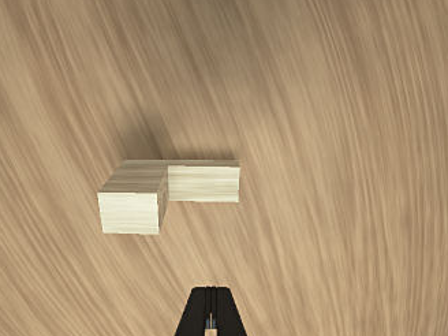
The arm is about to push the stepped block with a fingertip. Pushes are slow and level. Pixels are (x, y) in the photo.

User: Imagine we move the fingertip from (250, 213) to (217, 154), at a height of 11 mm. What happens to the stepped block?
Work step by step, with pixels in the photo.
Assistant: In the photo, it goes mostly up.
The center of mass is at (157, 189). Projected to the push's height, it's at (160, 180).
The push's line passes right of the center of mass.
Pushing up, right of the center of mass, turns it counterclockwise.
Answer: It slides, and turns counterclockwise by about 40° (seen from above).
